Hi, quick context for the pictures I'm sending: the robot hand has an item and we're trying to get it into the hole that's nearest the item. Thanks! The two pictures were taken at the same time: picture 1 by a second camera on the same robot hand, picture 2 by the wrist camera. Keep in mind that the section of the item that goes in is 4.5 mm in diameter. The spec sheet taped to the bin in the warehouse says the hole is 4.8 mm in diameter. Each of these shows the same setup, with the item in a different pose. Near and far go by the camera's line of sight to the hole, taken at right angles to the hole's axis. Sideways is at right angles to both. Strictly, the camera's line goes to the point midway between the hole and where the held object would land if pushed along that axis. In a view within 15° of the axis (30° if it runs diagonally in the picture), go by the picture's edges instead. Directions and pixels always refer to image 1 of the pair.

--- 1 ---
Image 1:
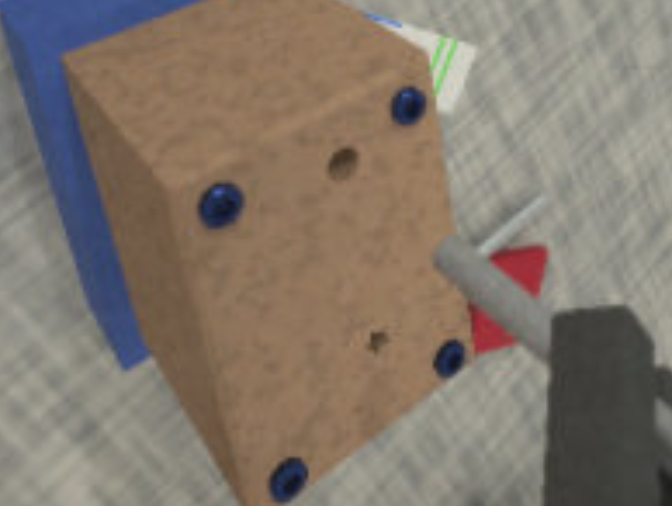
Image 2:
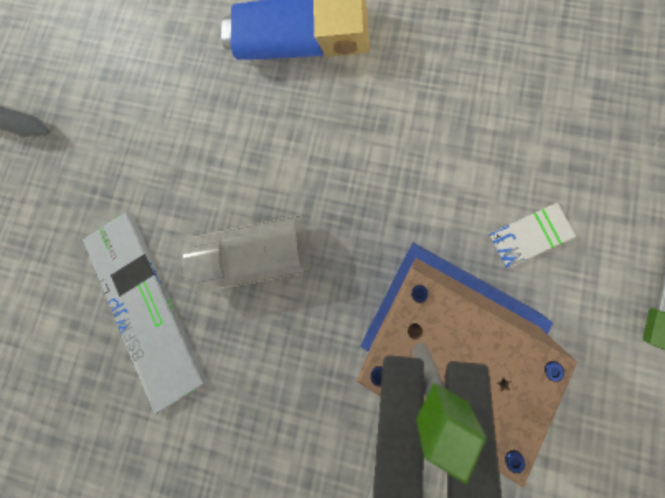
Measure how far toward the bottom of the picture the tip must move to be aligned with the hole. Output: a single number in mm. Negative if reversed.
0.0
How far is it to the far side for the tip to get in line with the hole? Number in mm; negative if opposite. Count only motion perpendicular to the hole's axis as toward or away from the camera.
-2.0

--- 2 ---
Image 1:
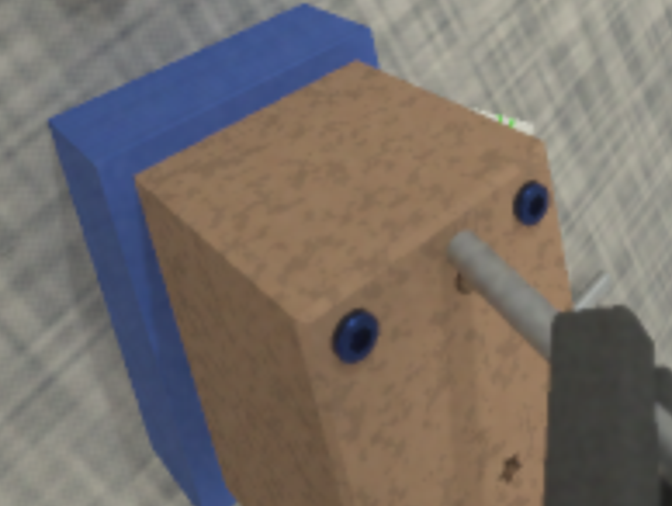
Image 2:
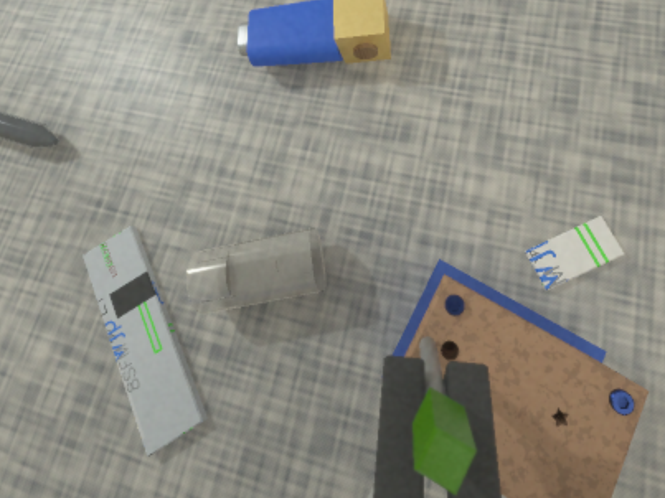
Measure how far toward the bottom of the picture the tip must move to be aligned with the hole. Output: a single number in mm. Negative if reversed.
2.0
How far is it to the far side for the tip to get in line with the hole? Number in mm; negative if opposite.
5.6

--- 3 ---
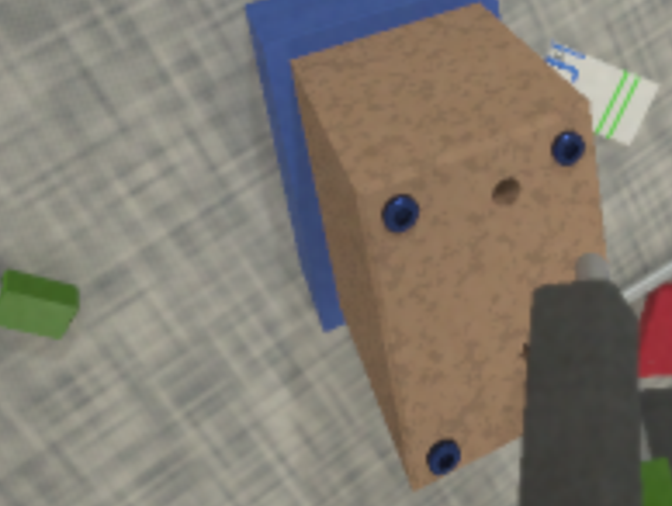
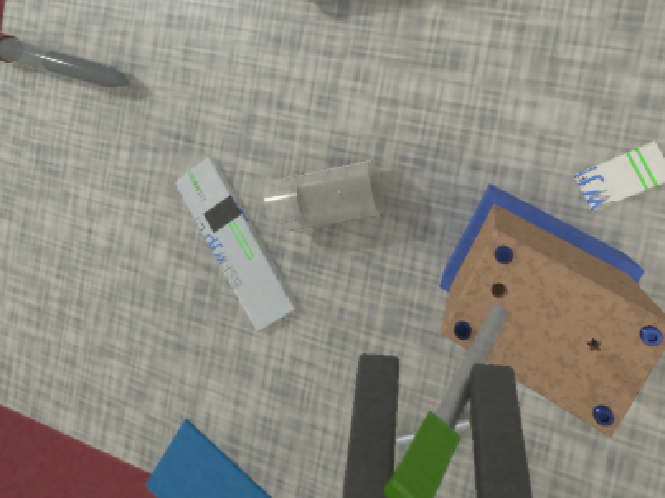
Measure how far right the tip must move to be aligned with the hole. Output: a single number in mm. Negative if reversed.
-2.5
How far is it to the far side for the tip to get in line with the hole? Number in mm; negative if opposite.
0.4

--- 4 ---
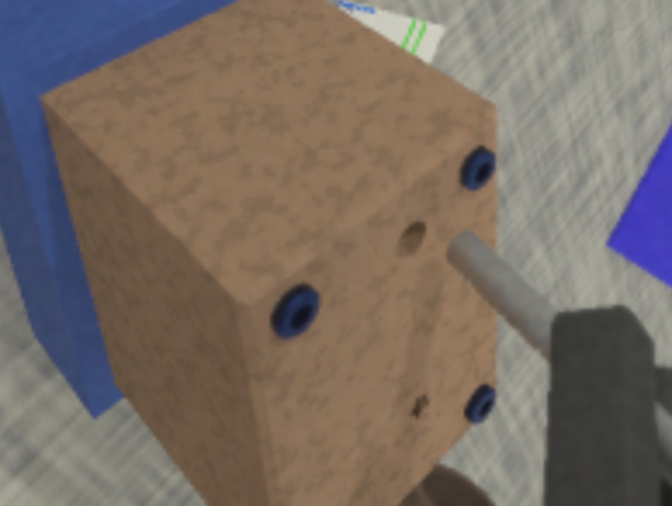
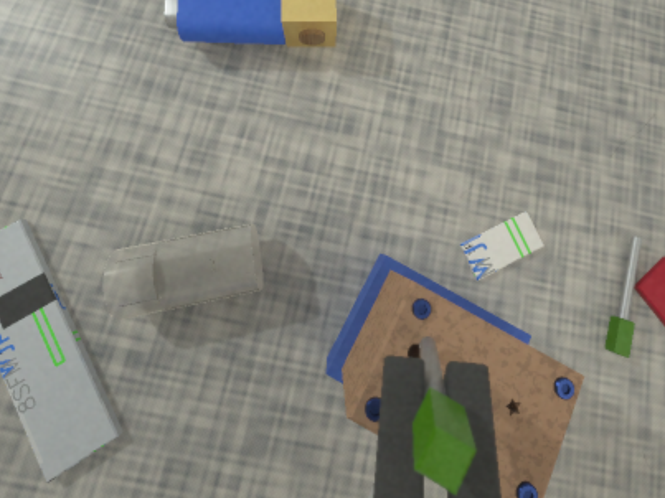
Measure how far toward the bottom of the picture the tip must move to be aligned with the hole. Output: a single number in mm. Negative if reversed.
2.7
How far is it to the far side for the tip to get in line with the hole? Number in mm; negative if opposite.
-2.4

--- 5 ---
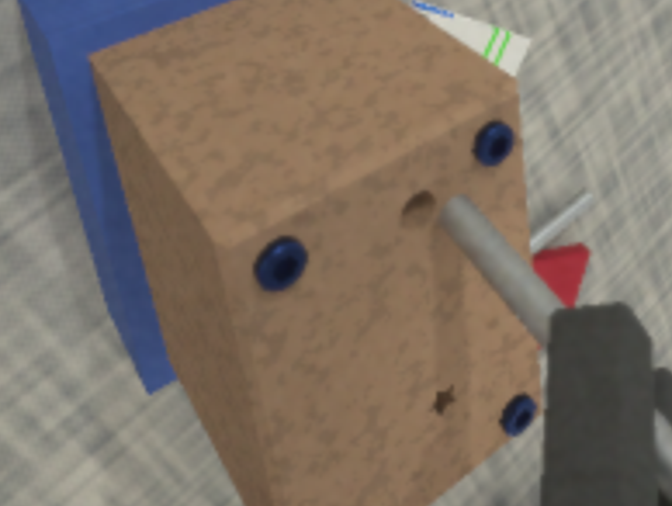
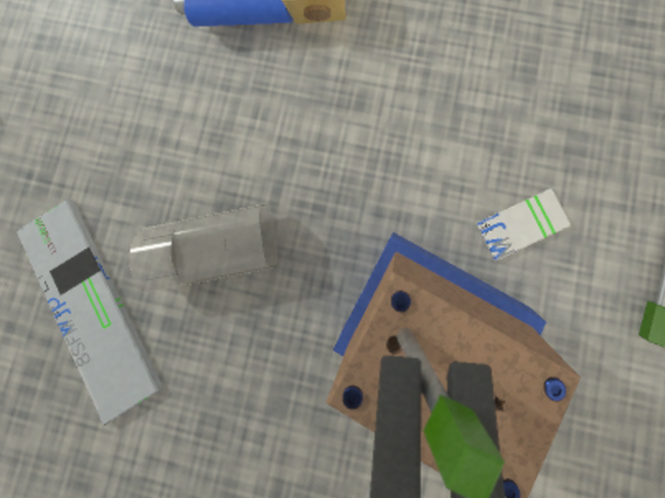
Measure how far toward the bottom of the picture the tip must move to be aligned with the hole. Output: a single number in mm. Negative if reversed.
2.7
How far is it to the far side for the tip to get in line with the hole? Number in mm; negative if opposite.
-2.8

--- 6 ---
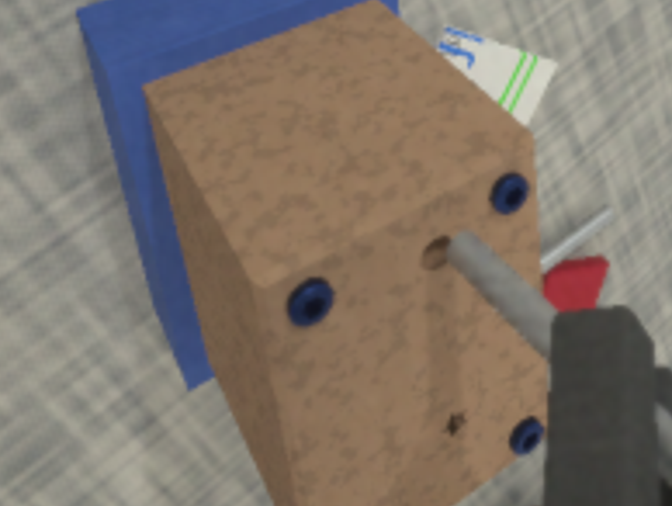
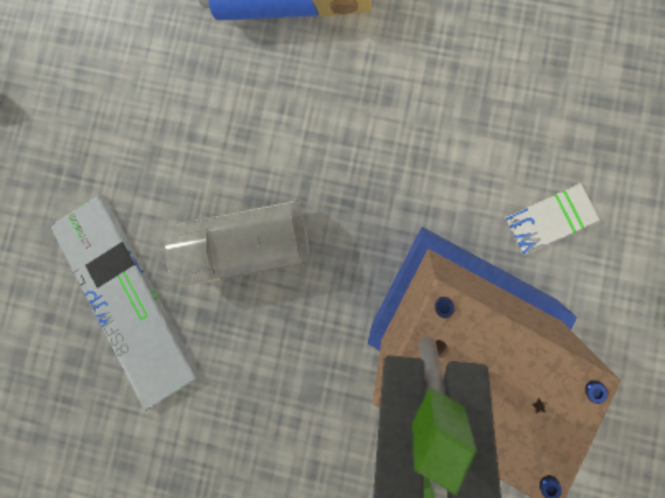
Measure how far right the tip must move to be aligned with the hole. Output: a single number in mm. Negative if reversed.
-2.5
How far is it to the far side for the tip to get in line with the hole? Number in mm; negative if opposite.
3.5
